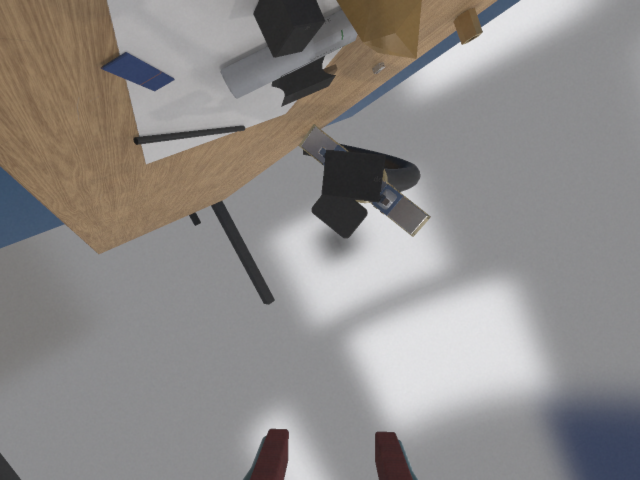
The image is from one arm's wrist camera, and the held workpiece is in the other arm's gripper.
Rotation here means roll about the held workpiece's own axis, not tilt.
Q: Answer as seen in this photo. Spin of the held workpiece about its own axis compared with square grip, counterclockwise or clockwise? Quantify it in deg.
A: Counterclockwise, 32 deg
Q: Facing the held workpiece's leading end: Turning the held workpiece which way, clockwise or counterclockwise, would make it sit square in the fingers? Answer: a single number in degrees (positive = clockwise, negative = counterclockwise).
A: 32
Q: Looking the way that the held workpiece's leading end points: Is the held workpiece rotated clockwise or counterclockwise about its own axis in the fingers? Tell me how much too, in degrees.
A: Clockwise, 32 deg
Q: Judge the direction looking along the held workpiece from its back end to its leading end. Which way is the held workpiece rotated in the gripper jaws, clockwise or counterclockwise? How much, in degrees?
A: Clockwise, 32 deg
